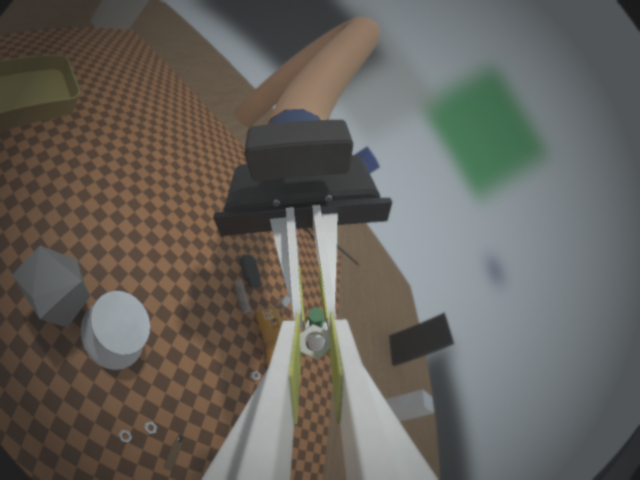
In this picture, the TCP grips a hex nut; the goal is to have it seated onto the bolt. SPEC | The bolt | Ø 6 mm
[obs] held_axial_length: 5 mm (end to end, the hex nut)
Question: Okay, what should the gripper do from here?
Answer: Tilt the hex nut's rear end 2.4° to the right, pivoting on its leading end. Move the hex nut 12.1 mm toward the top of the picture. Then slide it straight on.
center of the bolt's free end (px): (316, 314)
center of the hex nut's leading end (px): (315, 343)
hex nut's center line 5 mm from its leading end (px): (315, 341)
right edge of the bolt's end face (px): (323, 314)
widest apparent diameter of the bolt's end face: 16 px
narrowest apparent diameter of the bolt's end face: 14 px
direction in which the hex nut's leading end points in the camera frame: [0.05, 0.52, 0.85]
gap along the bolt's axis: 6.0 mm
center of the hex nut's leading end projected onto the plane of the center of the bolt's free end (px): (315, 346)
